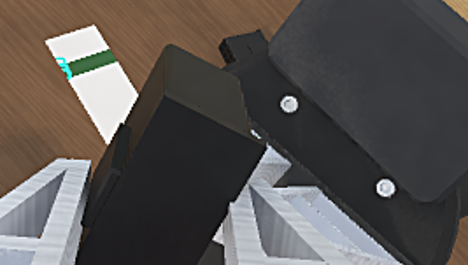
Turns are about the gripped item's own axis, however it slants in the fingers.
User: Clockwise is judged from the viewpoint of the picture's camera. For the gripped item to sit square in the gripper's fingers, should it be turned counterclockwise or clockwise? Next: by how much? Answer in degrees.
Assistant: 24 degrees counterclockwise
